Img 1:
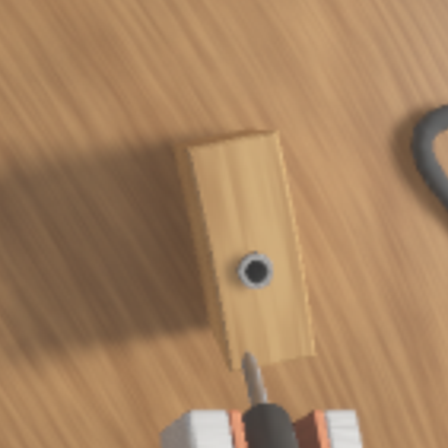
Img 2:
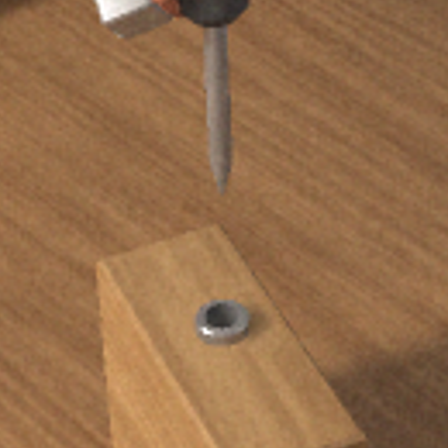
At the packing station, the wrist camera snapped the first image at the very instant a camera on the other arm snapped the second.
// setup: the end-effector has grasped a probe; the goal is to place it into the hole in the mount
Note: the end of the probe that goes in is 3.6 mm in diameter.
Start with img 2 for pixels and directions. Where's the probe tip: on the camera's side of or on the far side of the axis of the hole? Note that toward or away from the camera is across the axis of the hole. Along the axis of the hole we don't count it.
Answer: Far side
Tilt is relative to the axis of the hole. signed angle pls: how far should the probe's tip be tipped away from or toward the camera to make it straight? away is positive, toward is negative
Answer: +11°
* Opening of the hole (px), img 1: (256,271)
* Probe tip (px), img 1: (246,351)
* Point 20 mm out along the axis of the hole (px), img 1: (273,289)
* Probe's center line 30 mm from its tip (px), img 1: (264,424)
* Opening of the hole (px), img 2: (222,315)
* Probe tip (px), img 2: (222,193)
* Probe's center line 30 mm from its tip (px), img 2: (214,10)
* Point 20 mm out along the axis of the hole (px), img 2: (219,215)
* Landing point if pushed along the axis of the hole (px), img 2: (224,246)
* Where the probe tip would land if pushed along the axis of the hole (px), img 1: (239,338)
